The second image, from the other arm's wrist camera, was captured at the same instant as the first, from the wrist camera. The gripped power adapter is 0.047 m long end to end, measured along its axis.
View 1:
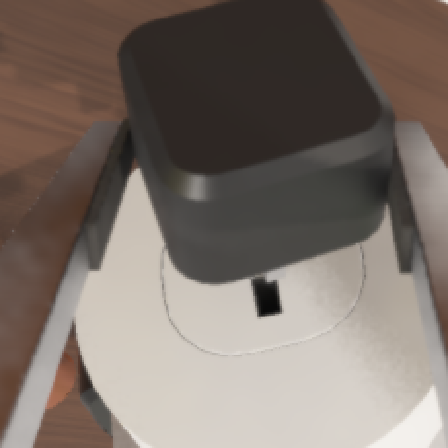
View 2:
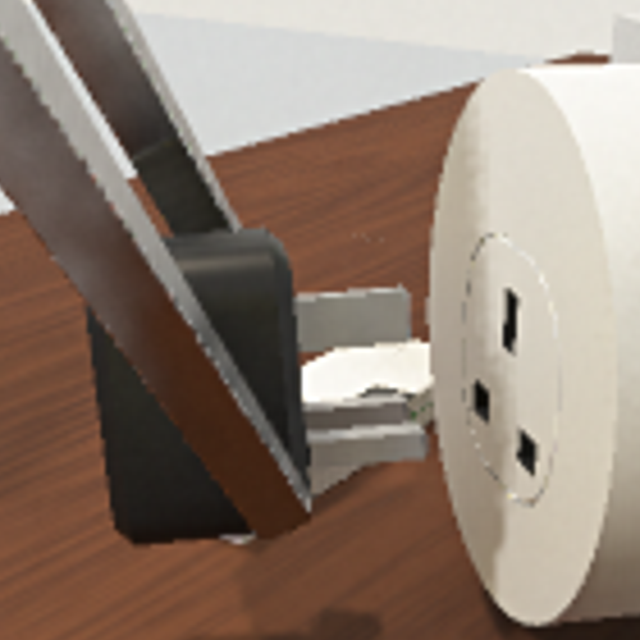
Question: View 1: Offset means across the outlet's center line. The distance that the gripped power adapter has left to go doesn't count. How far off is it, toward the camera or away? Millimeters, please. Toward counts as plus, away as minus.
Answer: +1.6 mm
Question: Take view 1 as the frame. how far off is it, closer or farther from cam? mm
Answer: closer, 1.6 mm
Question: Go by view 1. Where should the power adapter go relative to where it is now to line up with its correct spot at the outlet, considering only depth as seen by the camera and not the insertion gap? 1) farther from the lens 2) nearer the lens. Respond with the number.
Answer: 1
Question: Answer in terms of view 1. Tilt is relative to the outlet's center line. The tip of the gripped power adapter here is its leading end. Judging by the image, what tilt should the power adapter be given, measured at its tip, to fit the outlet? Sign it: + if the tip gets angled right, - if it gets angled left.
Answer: 8.8°
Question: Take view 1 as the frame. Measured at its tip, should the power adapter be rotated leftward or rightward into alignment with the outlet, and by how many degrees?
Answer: Rightward, 8.8°
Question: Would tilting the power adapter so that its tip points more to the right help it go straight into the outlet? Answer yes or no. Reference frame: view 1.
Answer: yes
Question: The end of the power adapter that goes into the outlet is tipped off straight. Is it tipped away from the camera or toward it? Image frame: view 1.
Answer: toward
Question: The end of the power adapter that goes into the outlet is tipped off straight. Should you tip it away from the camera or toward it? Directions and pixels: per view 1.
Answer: away
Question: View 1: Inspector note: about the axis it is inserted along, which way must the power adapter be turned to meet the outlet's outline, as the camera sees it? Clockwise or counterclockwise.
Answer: clockwise
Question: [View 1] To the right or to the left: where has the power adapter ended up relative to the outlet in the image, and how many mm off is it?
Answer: To the right, 1.2 mm
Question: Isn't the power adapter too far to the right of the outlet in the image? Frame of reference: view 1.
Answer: Yes
